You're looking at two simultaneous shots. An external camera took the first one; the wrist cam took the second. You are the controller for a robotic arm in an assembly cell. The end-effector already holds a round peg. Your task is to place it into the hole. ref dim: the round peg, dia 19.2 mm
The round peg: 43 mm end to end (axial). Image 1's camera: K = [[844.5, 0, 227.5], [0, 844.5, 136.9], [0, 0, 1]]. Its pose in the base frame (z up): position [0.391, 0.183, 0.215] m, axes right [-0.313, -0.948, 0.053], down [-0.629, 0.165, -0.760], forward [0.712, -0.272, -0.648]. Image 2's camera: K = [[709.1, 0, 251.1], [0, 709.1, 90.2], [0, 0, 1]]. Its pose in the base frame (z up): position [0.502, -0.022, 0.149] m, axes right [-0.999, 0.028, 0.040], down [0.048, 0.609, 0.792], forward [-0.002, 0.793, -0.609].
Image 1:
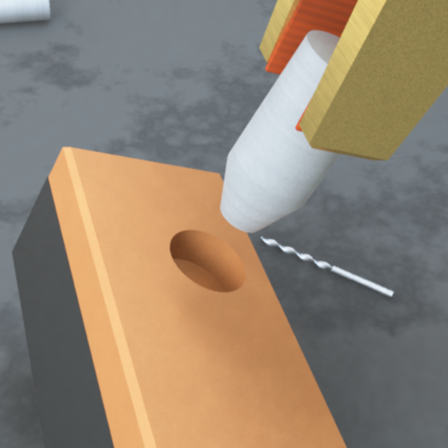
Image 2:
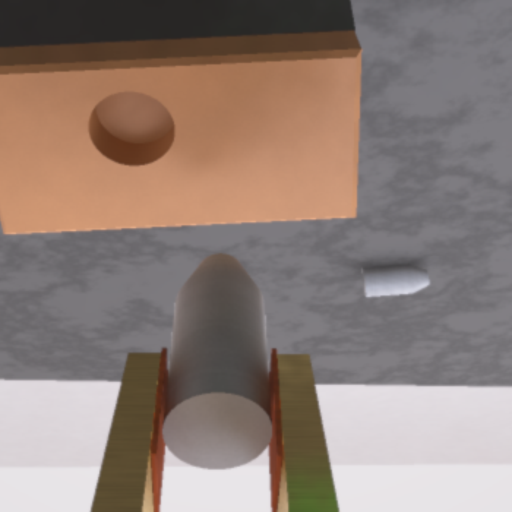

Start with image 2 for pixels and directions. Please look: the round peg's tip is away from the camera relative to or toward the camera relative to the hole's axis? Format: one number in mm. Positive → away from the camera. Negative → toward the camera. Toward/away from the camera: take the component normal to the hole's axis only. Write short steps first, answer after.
Image 2: tip at (220, 270), hole at (131, 129)
Image 1: tip at (240, 216), hole at (208, 260)
Let g be the gap along the axis, d the offset away from image 2's camera, and s the offset to the right in image 2
s ≈ 25.8 mm
In image 2 it looks 27.0 mm out along the axis: 0.52 g + 0.84 d - 0.11 s = 27.0
In image 1 it looks 11.8 mm out along the axis: 0.81 g - 0.28 d - 0.51 s = 11.8
Solving: g = 35.5 mm, d = 13.5 mm
Final answer: 13.5
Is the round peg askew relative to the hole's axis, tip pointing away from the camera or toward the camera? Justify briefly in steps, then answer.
Tip at (220, 270)
30 mm back along its center line: (218, 373)
If it were straight, that would be at (218, 377)
The difference has a component of 4.6 px toward the camera
At about 3.68 px/mm, that's 4.6 / 3.68 = 1.2 mm
Its rear end leans asin(1.2 / 30) = 2° that way, so its tip points away from the camera
Final answer: away
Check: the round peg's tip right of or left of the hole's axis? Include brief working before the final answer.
Tip at (220, 270), hole at (131, 129)
Gap along the axis ≈ 35.5 mm
Pushed straight in, it lands at (222, 182)
Its miss has a component of 96.2 px right
Scale that way ≈ 3.73 px/mm
Offset = 96.2 / 3.73 = 25.8 mm
Final answer: right
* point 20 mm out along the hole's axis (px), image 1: (242, 206)
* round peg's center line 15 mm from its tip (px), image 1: (275, 165)
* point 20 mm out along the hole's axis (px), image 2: (121, 172)
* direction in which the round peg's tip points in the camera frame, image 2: [-0.03, -0.42, 0.91]
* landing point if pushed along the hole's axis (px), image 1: (172, 322)
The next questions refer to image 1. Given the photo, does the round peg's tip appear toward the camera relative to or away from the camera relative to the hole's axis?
toward
